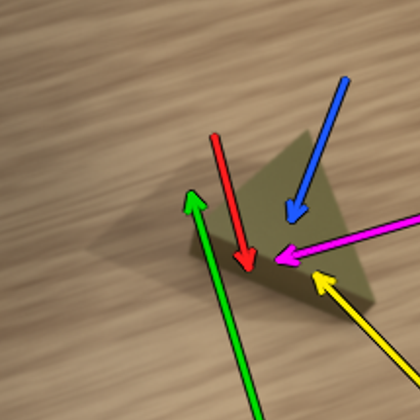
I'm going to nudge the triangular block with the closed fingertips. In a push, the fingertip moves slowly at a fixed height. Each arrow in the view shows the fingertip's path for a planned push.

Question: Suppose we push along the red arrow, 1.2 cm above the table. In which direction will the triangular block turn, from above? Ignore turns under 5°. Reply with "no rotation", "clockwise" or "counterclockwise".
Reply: counterclockwise
